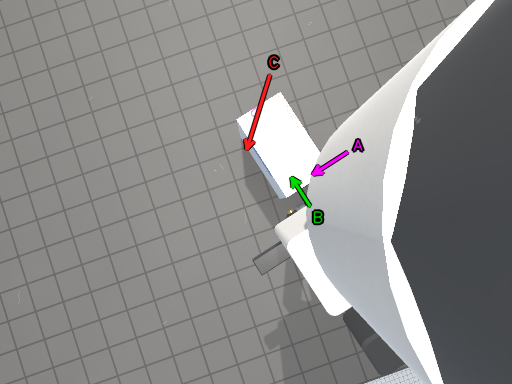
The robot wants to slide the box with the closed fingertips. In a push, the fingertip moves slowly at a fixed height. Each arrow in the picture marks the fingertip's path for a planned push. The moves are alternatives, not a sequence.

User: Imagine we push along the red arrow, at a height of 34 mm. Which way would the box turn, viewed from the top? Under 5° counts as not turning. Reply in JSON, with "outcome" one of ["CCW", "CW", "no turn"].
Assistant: {"outcome": "CCW"}

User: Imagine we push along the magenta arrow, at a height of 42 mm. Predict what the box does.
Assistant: It slides, and turns clockwise by about 25° (seen from above).
